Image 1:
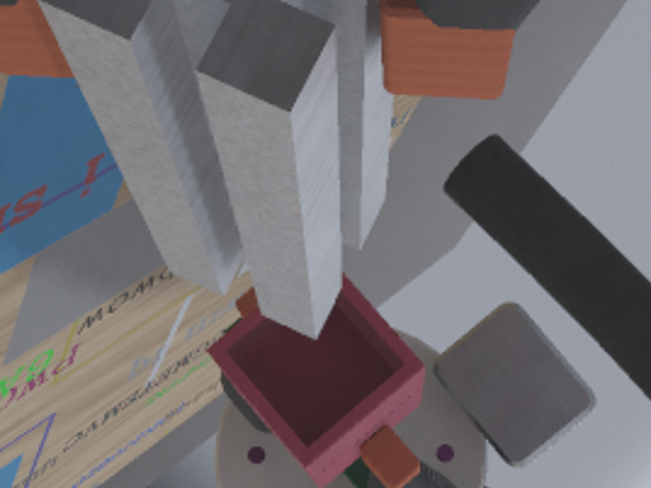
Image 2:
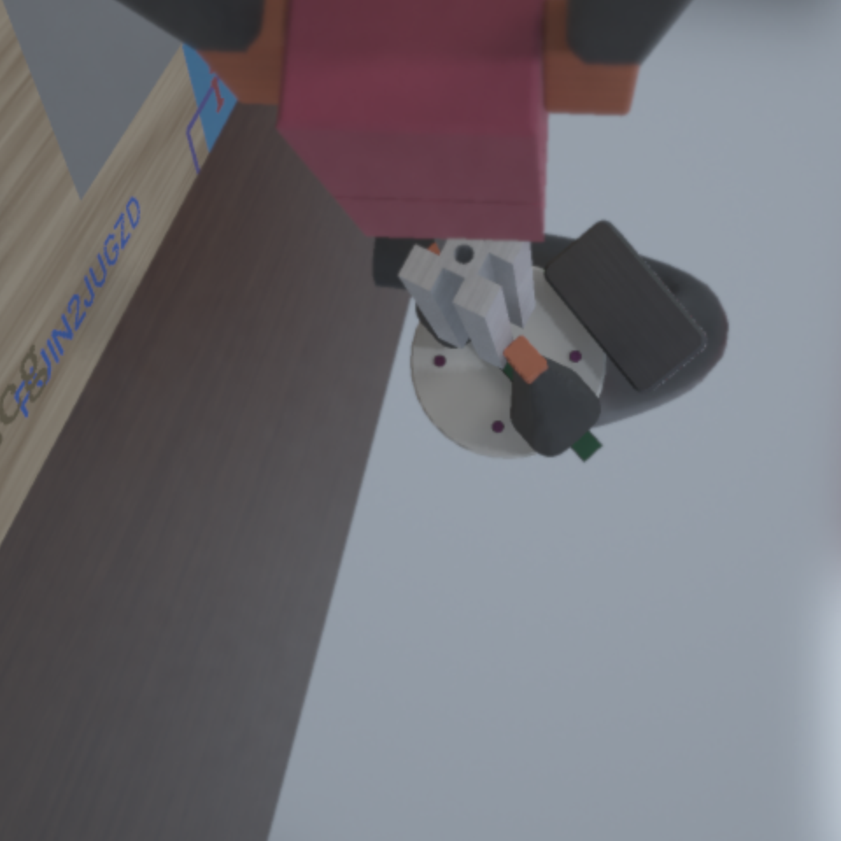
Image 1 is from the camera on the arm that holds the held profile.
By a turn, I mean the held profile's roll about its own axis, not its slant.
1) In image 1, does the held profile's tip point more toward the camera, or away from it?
Away
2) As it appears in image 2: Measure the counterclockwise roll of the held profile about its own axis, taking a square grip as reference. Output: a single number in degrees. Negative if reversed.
21.6
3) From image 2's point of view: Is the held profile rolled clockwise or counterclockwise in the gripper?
Counterclockwise
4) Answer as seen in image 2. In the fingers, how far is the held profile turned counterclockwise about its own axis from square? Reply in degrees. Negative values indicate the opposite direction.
21.6
